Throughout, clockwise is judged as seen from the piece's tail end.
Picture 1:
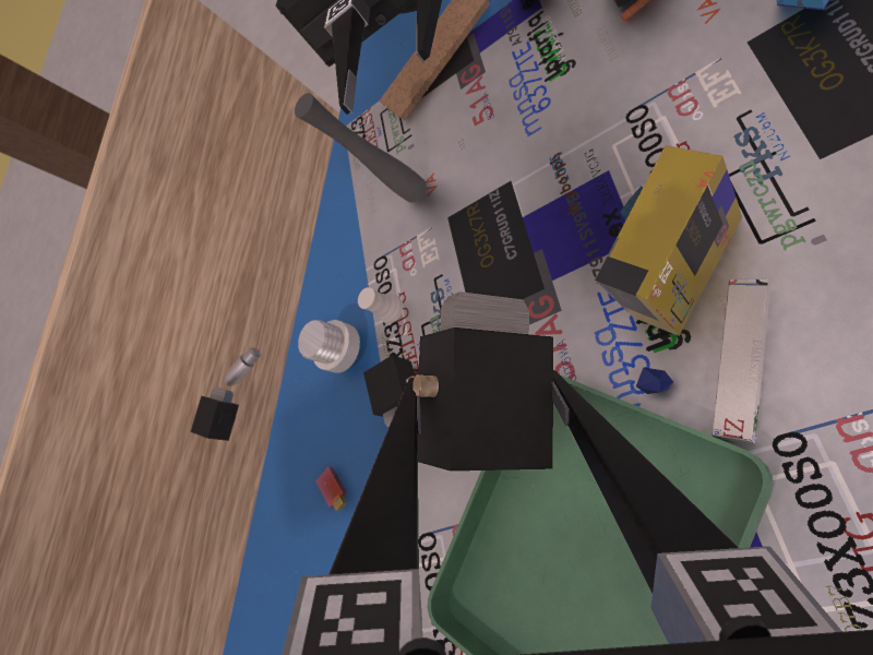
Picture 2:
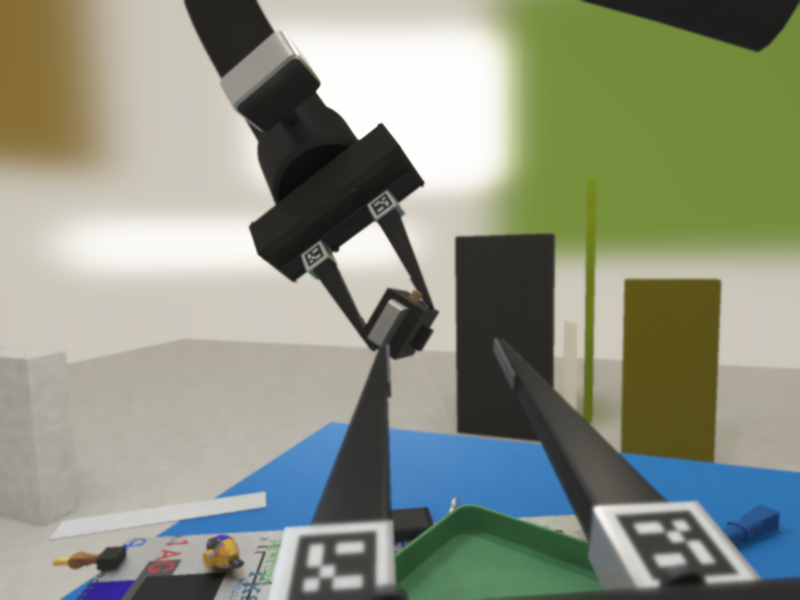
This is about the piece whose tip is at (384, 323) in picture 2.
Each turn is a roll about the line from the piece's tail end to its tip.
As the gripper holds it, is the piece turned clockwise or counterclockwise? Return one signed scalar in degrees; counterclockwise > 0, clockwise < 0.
-23
